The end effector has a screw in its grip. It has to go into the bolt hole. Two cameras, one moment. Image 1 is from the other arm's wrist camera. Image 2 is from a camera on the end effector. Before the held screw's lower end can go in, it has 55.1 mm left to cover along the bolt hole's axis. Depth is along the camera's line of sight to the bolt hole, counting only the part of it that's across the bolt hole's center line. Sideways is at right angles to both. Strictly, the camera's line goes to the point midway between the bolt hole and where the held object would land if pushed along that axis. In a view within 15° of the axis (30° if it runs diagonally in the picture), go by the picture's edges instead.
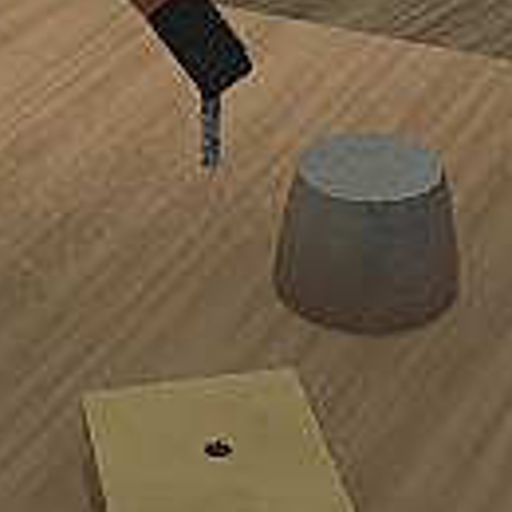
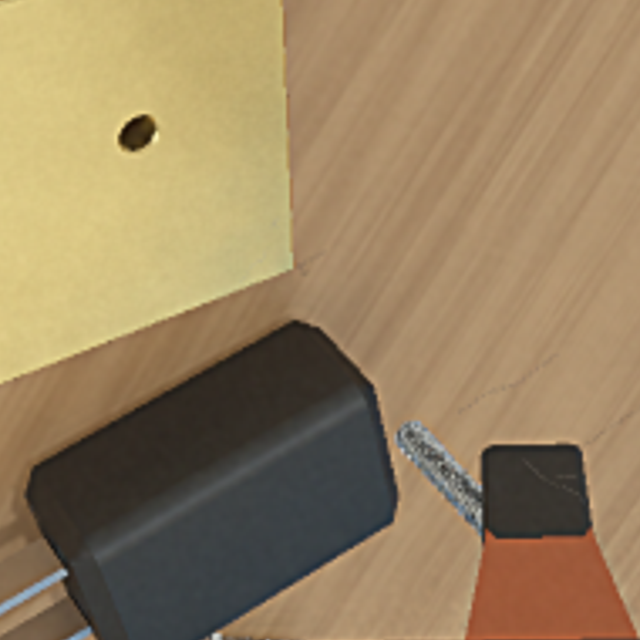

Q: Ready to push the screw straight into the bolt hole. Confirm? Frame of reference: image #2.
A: Yes. It's lined up and straight, so slide it straight in.
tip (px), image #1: [211, 164]
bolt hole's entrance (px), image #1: [217, 448]
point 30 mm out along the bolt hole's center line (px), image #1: [216, 300]
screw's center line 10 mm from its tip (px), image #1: [210, 107]
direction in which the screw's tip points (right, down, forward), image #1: [0.01, 0.88, 0.47]
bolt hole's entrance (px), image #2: [139, 134]
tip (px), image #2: [407, 431]
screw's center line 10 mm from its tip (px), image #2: [469, 499]
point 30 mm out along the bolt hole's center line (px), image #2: [275, 281]
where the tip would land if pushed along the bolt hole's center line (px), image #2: [134, 135]
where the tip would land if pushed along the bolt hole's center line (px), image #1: [214, 448]
